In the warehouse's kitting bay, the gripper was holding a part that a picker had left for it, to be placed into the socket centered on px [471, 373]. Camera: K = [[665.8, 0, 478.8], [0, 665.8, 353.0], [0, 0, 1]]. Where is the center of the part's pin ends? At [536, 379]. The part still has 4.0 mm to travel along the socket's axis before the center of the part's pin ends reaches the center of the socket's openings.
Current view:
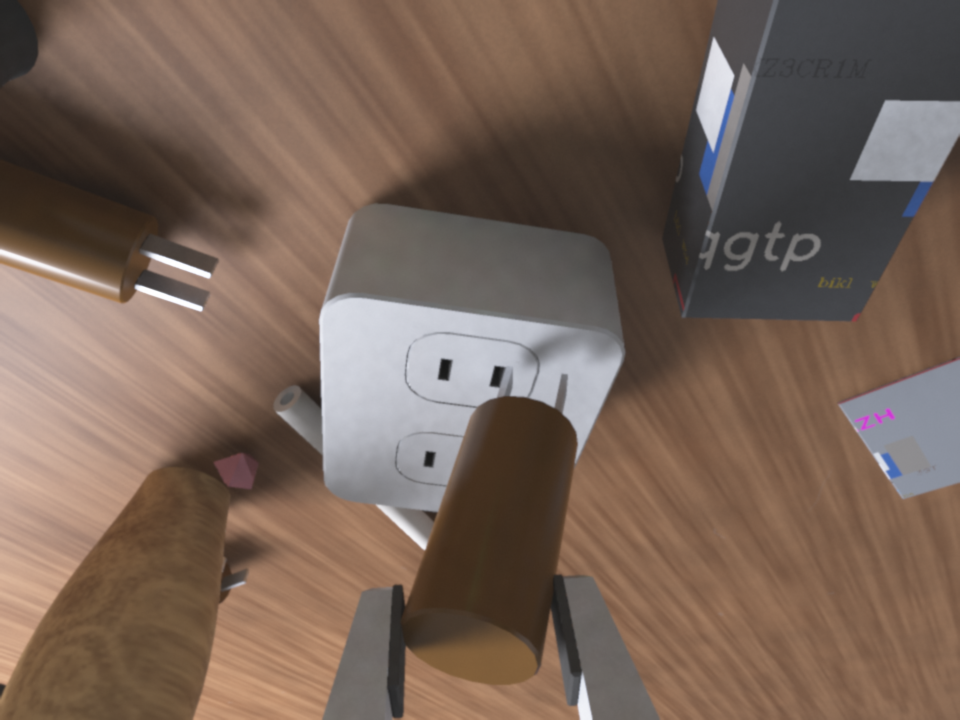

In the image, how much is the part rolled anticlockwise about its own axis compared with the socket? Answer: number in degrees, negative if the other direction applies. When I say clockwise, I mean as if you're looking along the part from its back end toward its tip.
11
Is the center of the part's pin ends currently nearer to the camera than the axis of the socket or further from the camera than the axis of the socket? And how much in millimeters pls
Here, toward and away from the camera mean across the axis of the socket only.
3 mm nearer
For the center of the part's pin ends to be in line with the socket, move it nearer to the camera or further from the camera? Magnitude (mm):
3 mm further
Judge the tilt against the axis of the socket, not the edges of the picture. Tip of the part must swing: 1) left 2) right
1
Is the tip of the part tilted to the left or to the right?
The tip is tilted to the right.
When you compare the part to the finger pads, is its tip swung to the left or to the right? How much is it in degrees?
17 degrees right
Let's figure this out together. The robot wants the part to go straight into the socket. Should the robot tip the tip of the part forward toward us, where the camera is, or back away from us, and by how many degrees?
Forward toward us, 5 degrees.
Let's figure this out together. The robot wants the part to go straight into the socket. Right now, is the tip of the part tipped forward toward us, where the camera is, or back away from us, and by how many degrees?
Back away from us, 5 degrees.
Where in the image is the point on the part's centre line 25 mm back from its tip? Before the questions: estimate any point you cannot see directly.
[516, 461]
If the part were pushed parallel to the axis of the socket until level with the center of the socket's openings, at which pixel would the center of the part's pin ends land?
[536, 366]
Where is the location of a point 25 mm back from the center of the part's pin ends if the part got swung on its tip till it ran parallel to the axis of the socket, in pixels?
[539, 469]
